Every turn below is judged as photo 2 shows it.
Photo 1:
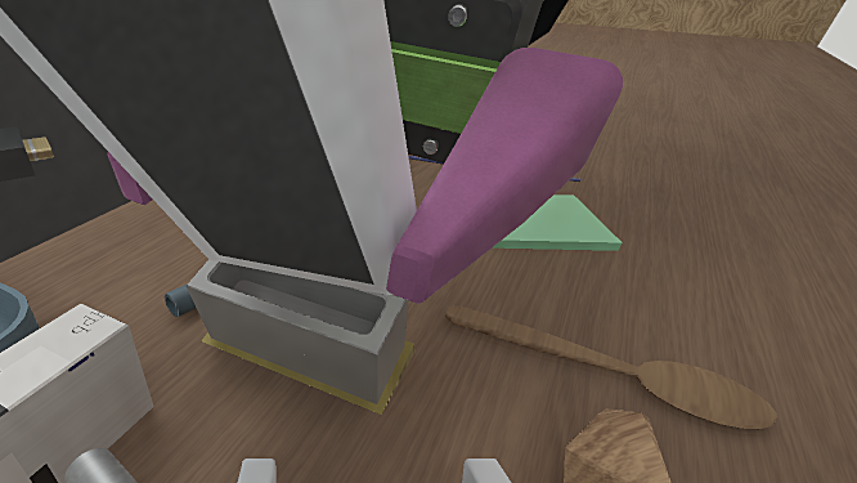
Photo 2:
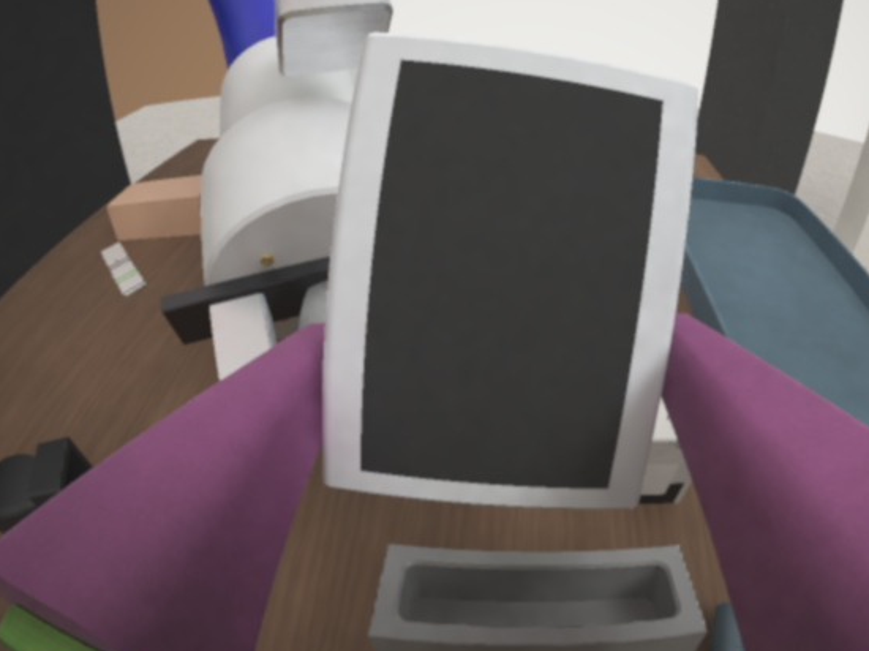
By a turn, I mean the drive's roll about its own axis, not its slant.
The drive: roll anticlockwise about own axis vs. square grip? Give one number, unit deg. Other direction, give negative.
6

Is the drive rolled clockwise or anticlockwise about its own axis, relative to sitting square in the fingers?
anticlockwise

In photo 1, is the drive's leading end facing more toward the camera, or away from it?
away
